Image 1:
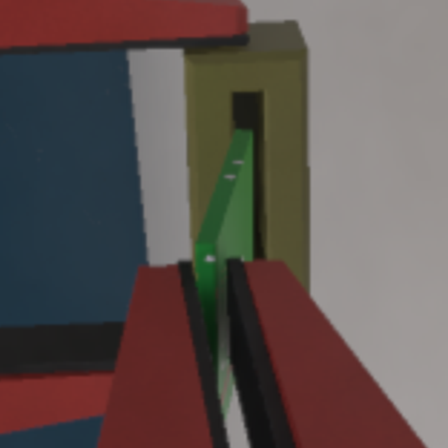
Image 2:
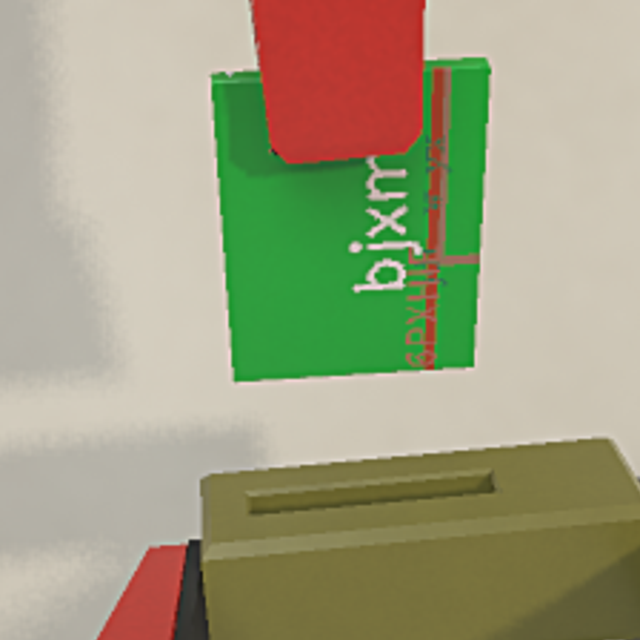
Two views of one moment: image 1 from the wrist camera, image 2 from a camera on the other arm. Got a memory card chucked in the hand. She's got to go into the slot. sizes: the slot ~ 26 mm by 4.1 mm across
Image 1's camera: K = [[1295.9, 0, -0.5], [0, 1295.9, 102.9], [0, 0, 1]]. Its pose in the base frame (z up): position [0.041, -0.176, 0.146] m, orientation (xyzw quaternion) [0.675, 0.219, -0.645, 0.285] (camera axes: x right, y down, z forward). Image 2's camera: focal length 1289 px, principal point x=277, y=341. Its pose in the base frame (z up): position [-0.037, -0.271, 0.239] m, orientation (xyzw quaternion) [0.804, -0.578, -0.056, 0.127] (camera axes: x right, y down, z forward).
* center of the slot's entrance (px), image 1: x=250, y=183
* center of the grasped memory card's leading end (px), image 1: x=244, y=218
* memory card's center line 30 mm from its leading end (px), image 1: x=210, y=339
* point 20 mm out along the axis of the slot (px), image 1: x=262, y=244
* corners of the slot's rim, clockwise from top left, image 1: x=232, y=93, x=264, y=92, x=267, y=269, x=237, y=269
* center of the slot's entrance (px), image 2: x=371, y=491
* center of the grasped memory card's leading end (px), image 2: x=352, y=370
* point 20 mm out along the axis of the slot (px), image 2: x=363, y=318
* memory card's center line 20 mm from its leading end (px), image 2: x=351, y=192
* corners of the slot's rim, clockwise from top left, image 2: x=249, y=492, x=489, y=470, x=497, y=490, x=250, y=513
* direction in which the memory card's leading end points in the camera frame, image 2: [0.04, 0.82, 0.57]
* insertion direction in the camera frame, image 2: [0.07, 0.91, 0.41]
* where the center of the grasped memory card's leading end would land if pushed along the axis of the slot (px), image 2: x=360, y=501
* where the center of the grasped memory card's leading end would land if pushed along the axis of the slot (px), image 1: x=237, y=173

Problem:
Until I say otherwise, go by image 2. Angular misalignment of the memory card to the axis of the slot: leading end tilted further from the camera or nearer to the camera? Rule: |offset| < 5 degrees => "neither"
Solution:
further

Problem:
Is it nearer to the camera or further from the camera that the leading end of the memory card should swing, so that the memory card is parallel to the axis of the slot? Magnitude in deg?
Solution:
nearer, 10 degrees

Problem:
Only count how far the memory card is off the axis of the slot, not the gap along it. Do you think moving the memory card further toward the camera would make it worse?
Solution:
Yes

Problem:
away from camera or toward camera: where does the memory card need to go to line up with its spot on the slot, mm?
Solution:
away from camera, 1.9 mm

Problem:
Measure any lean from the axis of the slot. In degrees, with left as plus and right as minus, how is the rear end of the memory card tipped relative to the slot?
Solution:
-2°

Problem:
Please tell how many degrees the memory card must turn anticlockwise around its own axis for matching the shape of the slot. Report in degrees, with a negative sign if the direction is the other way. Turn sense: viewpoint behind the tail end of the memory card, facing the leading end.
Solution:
1

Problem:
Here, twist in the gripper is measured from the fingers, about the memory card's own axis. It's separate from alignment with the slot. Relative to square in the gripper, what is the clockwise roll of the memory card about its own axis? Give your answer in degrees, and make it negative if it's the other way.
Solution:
1

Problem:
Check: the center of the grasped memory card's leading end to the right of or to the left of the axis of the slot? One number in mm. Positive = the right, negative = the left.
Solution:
-1.3

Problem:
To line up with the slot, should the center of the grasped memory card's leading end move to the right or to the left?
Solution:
right
